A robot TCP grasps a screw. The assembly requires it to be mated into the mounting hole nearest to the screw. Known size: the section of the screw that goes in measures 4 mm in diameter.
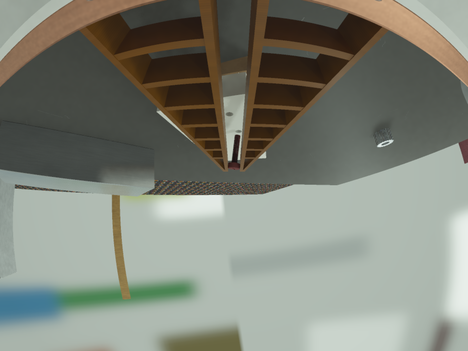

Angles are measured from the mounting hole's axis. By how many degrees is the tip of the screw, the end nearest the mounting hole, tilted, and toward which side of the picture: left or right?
7° to the right
